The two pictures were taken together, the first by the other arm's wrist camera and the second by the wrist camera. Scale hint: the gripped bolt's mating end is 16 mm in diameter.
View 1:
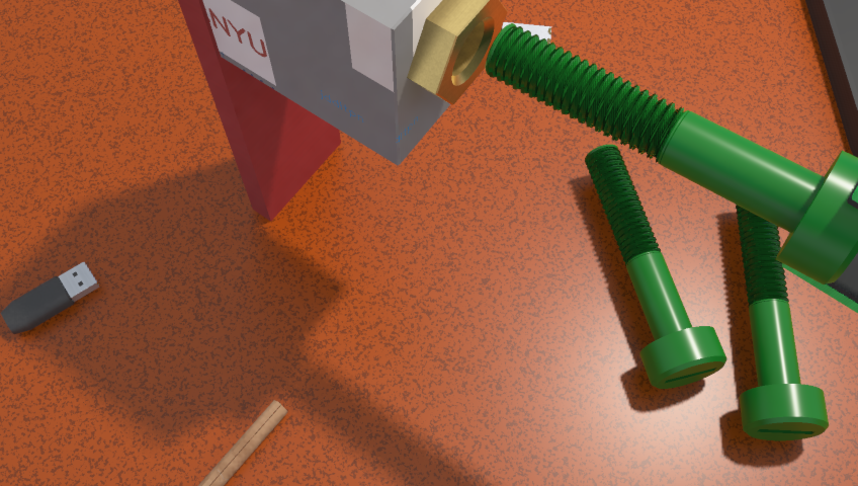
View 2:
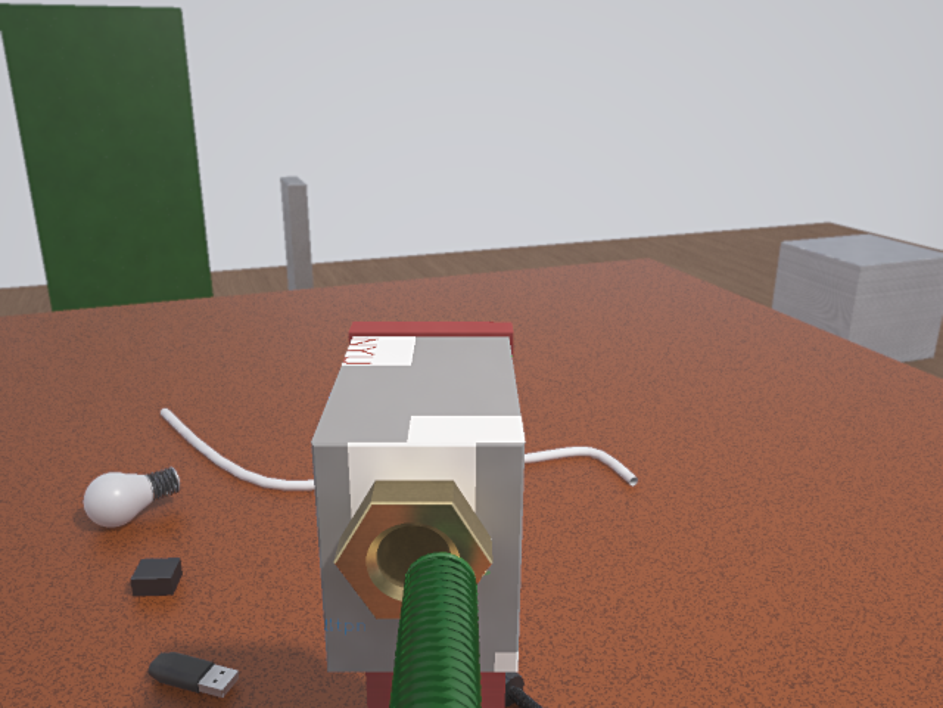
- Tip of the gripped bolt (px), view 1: x=499, y=48
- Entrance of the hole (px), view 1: x=473, y=51
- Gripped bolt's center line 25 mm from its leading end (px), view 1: x=578, y=89
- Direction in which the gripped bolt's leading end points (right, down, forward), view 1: [-0.82, -0.49, 0.29]
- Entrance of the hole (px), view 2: x=413, y=563
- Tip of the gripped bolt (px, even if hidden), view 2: x=440, y=582
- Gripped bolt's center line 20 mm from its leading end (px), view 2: x=438, y=642
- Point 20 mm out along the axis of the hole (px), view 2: x=406, y=623
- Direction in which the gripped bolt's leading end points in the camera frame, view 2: [-0.01, -0.30, 0.95]
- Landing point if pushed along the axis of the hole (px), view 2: x=441, y=569
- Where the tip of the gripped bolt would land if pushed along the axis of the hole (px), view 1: x=485, y=41
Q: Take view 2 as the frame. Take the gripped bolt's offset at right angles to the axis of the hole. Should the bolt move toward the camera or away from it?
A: toward
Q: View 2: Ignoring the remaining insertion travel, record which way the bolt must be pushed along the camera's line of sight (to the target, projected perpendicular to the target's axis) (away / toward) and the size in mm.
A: Toward, 1 mm
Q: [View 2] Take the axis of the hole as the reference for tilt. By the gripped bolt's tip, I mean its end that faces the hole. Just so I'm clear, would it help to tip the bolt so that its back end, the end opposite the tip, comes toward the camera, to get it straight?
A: No
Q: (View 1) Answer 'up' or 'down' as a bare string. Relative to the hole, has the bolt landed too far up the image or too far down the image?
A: up
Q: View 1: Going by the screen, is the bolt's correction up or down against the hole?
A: The correction is down on the screen.
